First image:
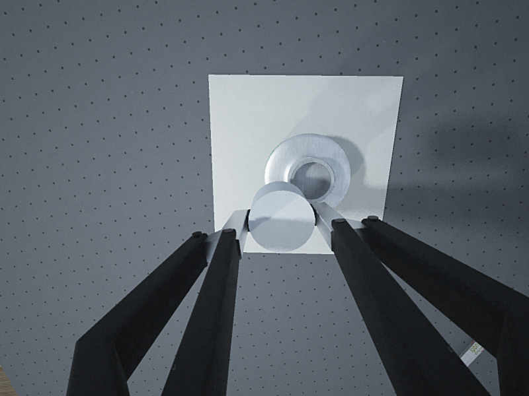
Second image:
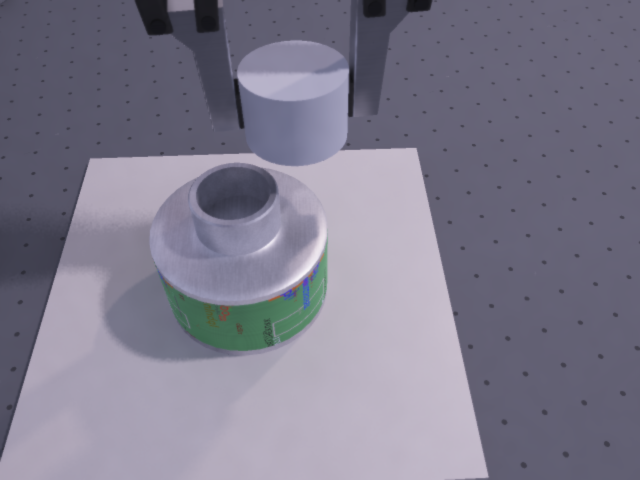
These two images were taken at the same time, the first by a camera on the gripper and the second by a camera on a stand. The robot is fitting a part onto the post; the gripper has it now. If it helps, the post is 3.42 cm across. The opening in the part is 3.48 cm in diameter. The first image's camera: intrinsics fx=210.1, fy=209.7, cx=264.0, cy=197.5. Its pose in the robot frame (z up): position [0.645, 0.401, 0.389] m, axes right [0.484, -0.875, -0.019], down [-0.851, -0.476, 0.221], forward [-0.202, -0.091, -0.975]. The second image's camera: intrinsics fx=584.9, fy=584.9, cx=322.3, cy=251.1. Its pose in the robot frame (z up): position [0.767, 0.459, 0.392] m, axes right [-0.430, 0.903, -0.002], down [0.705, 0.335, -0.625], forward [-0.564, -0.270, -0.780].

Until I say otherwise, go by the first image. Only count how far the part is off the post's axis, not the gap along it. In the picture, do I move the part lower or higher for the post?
Move it higher in the picture.

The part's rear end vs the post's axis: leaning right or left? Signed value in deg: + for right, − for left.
0

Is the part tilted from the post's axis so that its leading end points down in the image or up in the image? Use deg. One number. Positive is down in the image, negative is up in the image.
-3

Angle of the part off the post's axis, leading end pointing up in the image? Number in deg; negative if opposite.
+3
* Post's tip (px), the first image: (312, 181)
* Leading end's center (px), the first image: (279, 207)
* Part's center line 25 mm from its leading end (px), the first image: (281, 221)
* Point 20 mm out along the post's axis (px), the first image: (318, 185)
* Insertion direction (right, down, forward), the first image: [0.02, -0.22, 0.98]
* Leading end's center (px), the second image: (296, 133)
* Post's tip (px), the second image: (233, 192)
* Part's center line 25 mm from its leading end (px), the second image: (293, 75)
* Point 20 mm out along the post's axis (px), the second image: (226, 152)
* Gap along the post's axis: 12.5 mm
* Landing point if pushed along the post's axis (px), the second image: (297, 158)
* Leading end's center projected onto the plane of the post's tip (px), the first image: (278, 203)

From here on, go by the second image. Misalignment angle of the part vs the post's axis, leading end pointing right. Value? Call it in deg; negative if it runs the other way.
0
